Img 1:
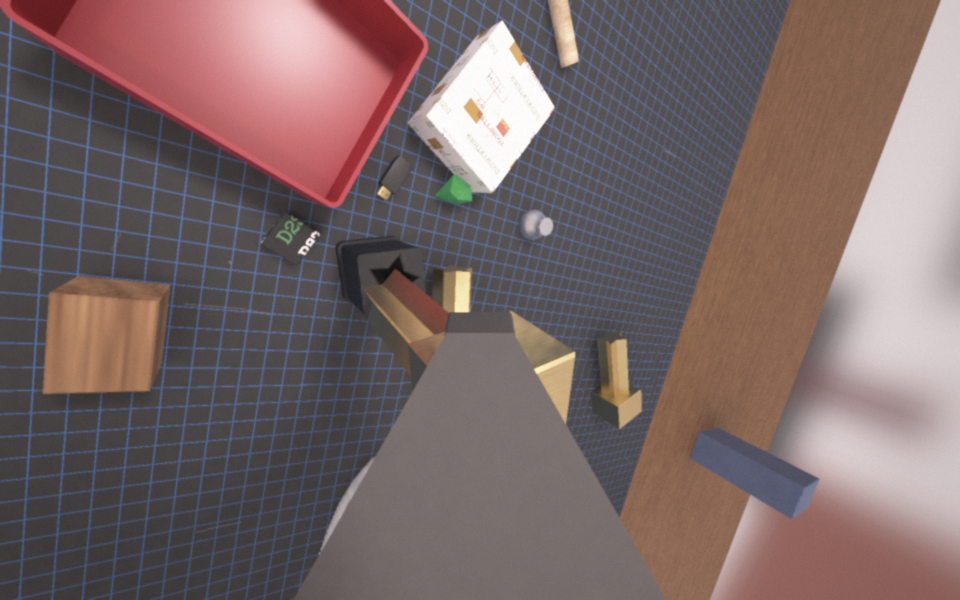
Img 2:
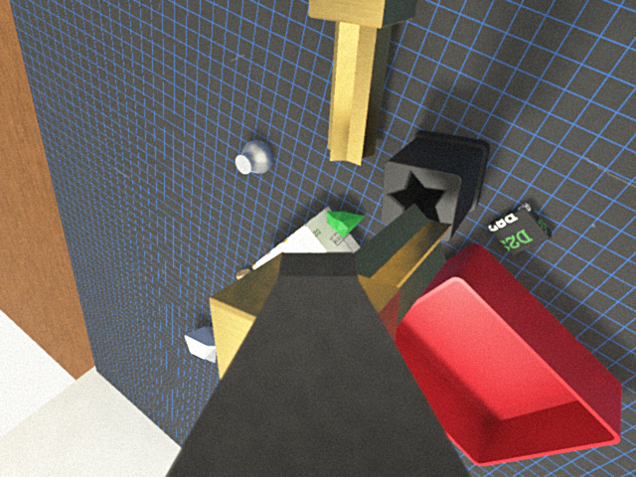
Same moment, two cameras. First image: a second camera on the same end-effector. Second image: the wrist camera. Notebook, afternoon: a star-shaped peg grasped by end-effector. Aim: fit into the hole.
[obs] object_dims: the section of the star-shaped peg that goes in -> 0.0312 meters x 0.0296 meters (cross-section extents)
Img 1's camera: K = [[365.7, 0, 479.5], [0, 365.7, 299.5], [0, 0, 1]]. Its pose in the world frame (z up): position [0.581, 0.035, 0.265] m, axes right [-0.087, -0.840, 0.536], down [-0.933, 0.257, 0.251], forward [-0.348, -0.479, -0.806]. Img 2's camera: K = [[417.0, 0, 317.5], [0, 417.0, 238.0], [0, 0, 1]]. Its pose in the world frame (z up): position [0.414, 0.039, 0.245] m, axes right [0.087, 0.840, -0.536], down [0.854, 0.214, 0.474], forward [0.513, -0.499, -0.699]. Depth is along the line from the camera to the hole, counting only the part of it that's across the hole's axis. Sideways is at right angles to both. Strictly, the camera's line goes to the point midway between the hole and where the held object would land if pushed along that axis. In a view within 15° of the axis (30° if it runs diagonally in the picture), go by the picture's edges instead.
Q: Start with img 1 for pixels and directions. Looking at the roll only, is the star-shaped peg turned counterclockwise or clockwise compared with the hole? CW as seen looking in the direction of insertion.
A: counterclockwise
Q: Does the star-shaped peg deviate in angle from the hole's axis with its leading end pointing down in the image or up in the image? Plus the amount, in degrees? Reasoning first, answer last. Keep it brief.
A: Leading end at (389, 298)
50 mm back along its center line: (430, 339)
If it were straight, that would be at (428, 327)
The difference has a component of 13.2 px down in the image
At about 2.16 px/mm, that's 13.2 / 2.16 = 6.1 mm
Its tail end leans asin(6.1 / 50) = 7° that way, so its leading end points up in the image
Final answer: 7° up
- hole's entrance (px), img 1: (394, 282)
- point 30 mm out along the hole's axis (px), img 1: (413, 293)
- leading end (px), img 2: (421, 236)
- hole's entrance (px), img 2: (417, 202)
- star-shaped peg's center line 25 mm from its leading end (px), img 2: (400, 257)
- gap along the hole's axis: 30.6 mm
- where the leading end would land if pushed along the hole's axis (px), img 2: (442, 208)
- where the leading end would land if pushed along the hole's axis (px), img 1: (372, 285)
